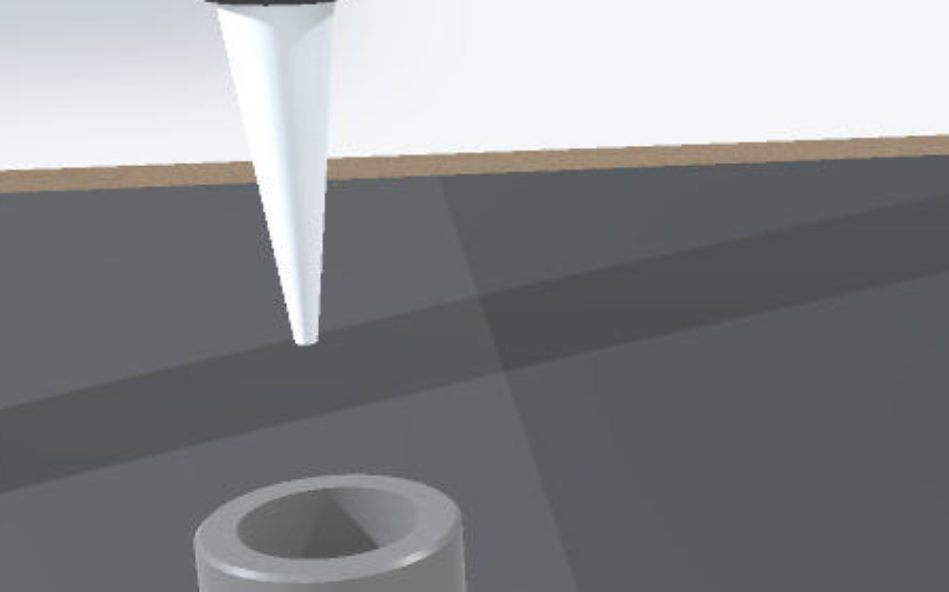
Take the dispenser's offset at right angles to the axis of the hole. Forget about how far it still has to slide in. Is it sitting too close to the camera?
No
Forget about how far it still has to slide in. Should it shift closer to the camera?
Yes
